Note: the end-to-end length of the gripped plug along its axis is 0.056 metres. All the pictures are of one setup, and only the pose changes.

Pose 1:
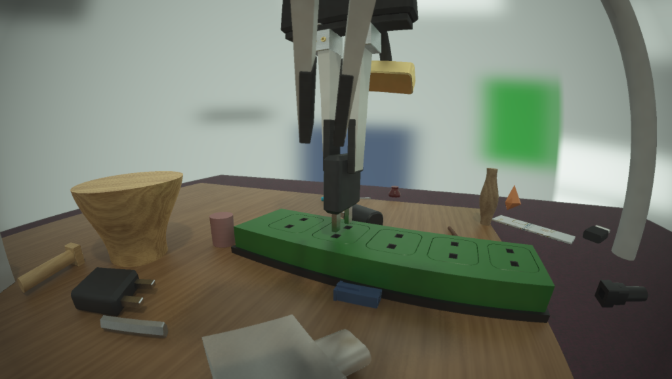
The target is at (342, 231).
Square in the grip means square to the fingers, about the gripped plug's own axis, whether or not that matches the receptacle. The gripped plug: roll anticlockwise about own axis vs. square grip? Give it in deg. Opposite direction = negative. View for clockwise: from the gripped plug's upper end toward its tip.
0
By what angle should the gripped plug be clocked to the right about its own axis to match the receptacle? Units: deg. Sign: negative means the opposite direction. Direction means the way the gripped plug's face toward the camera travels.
0
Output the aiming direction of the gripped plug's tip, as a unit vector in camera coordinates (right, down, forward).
[-0.01, 0.98, 0.20]

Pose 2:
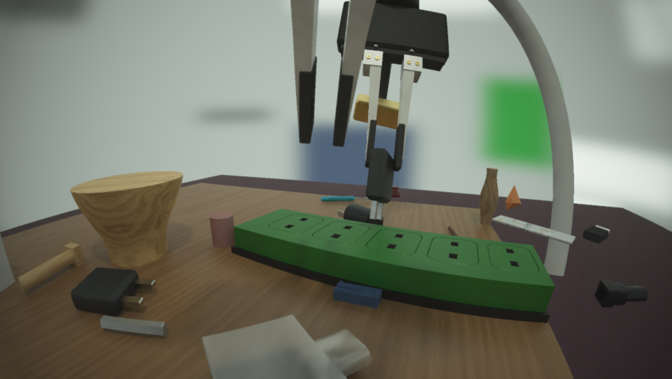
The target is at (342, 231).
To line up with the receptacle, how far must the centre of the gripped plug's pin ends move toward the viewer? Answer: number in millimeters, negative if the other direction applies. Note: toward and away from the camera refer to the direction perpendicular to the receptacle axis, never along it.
14.6
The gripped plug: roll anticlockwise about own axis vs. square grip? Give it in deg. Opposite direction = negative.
-17
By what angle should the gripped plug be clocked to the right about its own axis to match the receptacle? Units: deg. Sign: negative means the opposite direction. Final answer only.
-3
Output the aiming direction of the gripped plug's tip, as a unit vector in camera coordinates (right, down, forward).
[-0.14, 0.99, -0.07]

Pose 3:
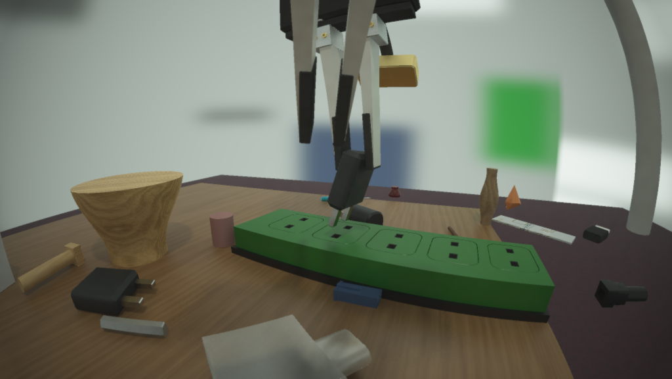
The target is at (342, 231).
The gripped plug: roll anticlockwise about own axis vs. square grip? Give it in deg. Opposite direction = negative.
1
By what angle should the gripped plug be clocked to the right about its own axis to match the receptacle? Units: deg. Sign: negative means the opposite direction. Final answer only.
0
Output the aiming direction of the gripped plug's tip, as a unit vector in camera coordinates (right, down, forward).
[-0.31, 0.92, 0.24]

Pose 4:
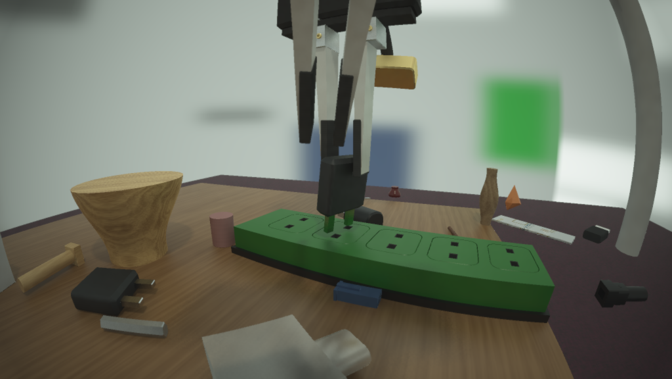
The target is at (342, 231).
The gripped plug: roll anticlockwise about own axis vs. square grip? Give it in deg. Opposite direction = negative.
-18
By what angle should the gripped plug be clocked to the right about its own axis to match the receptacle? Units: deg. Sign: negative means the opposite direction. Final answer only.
18
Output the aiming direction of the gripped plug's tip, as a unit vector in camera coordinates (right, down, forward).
[-0.10, 0.95, 0.31]

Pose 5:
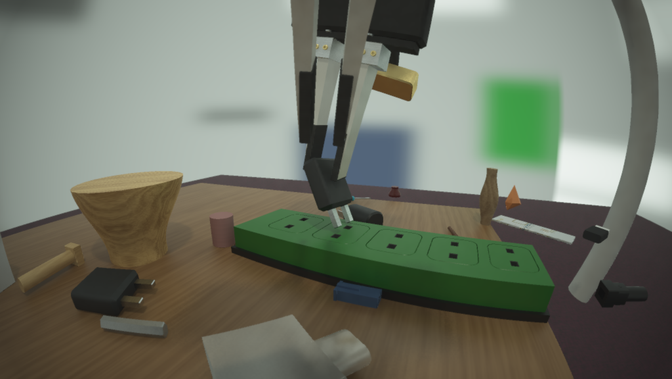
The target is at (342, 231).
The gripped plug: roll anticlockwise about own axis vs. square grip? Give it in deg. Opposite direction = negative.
-4
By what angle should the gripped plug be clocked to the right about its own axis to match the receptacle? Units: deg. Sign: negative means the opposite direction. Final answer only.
0
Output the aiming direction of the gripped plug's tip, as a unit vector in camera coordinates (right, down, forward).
[0.35, 0.93, -0.10]

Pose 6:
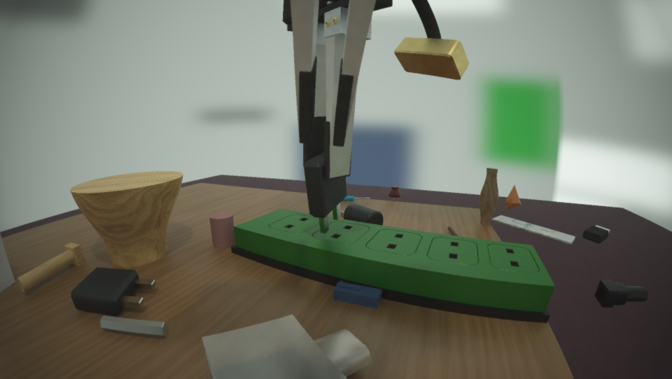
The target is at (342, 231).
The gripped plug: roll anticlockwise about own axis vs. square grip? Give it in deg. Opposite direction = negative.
31
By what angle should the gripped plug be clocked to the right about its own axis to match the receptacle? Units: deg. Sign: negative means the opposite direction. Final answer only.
-1
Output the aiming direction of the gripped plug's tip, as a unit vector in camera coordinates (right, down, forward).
[0.08, 0.93, 0.36]

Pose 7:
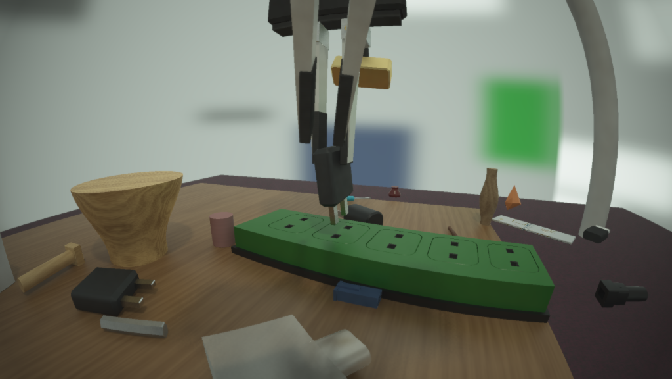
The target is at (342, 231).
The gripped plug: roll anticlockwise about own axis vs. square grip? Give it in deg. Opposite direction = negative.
-5
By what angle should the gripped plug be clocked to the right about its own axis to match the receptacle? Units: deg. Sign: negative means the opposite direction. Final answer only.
-5
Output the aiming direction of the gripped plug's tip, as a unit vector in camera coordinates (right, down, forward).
[0.11, 0.97, 0.21]

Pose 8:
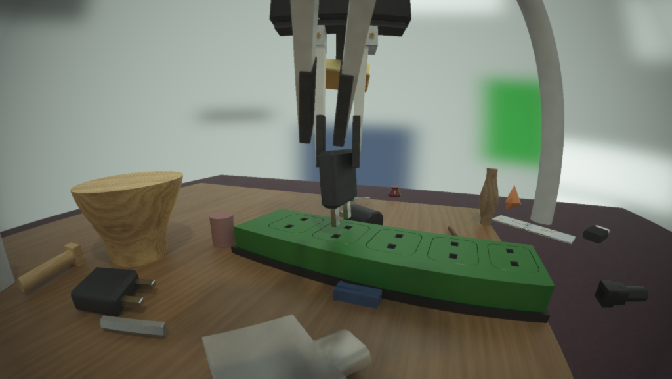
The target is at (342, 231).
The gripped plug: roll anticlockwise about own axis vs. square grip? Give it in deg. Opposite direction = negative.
-23
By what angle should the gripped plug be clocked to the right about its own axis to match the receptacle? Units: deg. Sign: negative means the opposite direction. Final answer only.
-1
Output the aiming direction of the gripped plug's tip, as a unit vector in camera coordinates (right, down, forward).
[0.06, 0.98, 0.16]
